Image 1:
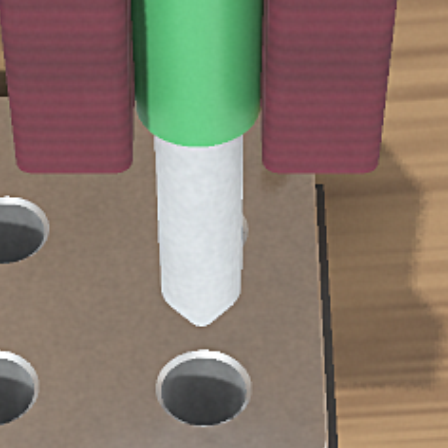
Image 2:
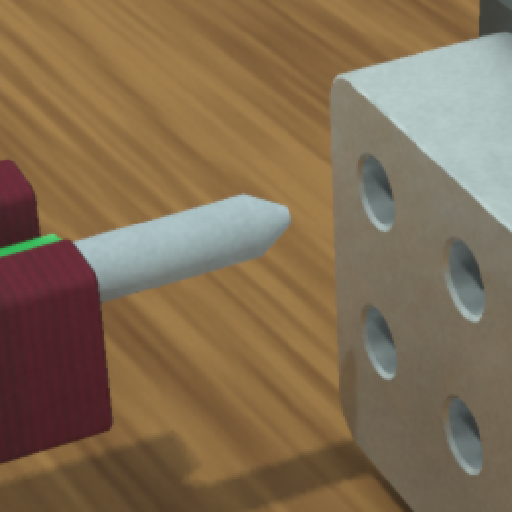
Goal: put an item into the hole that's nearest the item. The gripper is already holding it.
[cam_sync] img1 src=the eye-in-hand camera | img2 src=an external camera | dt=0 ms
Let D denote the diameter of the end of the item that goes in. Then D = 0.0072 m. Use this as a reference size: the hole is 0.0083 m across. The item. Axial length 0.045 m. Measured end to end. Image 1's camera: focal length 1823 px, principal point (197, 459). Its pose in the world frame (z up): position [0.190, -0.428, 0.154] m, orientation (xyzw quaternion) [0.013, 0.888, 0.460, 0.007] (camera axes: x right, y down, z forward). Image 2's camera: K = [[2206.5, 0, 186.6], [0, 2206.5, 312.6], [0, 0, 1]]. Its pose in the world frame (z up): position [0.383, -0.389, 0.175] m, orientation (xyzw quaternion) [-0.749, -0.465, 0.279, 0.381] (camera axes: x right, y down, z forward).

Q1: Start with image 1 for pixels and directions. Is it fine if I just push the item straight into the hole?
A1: Yes. It's lined up and straight, so guide it straight in.
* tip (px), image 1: (201, 316)
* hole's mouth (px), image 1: (203, 387)
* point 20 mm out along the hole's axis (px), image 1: (204, 248)
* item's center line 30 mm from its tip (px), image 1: (198, 67)
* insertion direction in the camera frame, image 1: [0.00, 0.58, 0.82]
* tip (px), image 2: (286, 215)
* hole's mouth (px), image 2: (375, 192)
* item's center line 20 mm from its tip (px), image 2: (119, 263)
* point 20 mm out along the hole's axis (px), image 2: (212, 237)
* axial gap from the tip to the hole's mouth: 11.1 mm
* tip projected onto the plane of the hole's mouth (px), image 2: (376, 190)
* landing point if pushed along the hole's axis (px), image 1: (201, 390)
